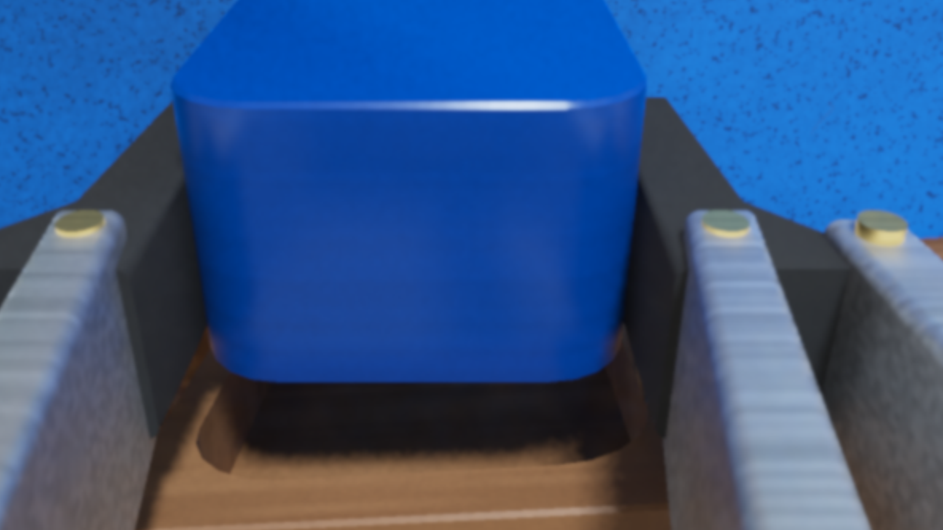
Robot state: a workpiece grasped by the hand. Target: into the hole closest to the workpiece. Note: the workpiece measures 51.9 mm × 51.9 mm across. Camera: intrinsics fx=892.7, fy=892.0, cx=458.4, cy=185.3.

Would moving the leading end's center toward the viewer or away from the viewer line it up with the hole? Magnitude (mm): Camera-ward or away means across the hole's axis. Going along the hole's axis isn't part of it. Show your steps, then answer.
Leading end at (421, 267), hole at (427, 359)
Gap along the axis ≈ 13.6 mm
Pushed straight in, it lands at (428, 354)
Its miss has a component of 4.7 px away from the viewer
Scale that way ≈ 3.04 px/mm
Offset = 4.7 / 3.04 = 1.5 mm
So: 1.5 mm toward

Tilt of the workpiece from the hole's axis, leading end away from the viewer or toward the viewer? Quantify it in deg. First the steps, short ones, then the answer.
If it were straight, the workpiece would be seen about 70° from end-on
It's seen about 58° from end-on
Its back end leans 70 - 58 = 12° toward the viewer, so its leading end points away from the viewer
So: 12 deg away

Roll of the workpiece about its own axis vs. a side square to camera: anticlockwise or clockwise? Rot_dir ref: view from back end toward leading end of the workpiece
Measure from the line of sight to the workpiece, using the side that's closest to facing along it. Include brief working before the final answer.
Across its leading end, its midline runs from (240, 267) to (602, 267)
Square to the camera, that would run from (238, 272) to (600, 263)
So it's rolled about 3° clockwise
So: Clockwise

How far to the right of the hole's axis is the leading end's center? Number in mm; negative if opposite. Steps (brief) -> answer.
Leading end at (421, 267), hole at (427, 359)
Gap along the axis ≈ 13.6 mm
Pushed straight in, it lands at (428, 354)
Its miss has a component of 1.6 px to the right
Scale that way ≈ 6.82 px/mm
Offset = 1.6 / 6.82 = 0.2 mm
So: +0.2

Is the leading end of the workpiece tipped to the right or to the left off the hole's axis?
Left

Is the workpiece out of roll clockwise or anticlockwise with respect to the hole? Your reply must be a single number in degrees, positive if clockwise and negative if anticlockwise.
0

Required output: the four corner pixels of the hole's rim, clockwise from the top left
(272, 294), (596, 276), (668, 459), (168, 485)

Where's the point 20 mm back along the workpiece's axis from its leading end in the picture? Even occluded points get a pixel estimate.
(418, 140)

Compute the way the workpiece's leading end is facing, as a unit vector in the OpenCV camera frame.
[0.00, 0.89, 0.45]

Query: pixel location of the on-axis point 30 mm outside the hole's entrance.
(411, 159)

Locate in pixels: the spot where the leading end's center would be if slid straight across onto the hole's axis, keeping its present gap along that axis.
(420, 271)
